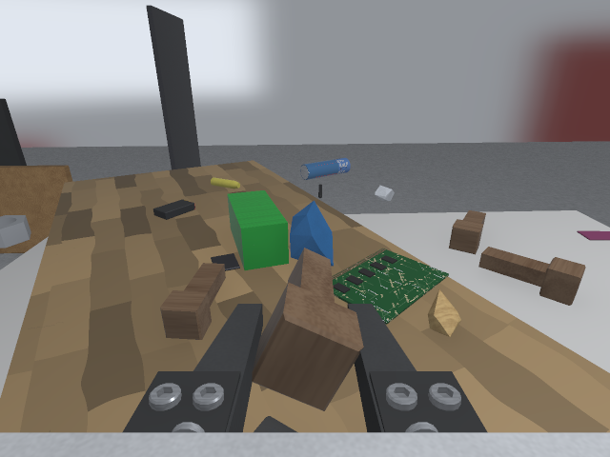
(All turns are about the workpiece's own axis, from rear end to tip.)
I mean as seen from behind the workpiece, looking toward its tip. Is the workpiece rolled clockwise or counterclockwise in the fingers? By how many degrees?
Clockwise, 25.4 deg

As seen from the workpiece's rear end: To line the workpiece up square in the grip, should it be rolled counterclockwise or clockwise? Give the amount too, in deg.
Counterclockwise, 25.4 deg

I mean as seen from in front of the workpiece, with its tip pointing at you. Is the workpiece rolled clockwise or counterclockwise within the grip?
Counterclockwise
